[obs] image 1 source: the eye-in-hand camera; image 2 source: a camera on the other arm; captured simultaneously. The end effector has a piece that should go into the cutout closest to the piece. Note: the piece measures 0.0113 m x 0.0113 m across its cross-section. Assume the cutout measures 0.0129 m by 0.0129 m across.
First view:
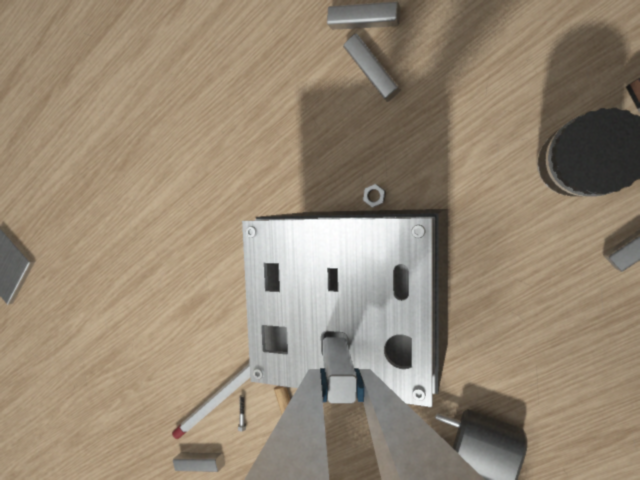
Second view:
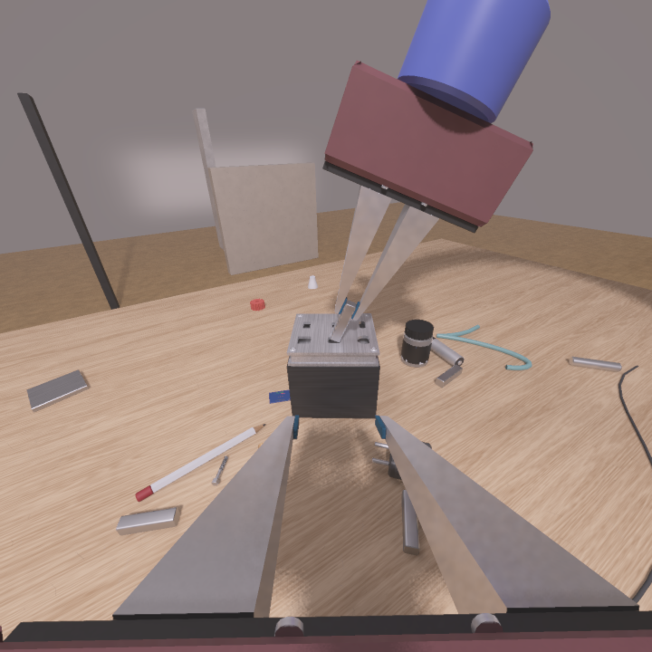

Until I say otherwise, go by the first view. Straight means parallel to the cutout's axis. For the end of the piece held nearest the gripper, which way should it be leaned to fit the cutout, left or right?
left
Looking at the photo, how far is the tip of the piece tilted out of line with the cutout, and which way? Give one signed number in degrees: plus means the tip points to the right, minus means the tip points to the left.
-22°
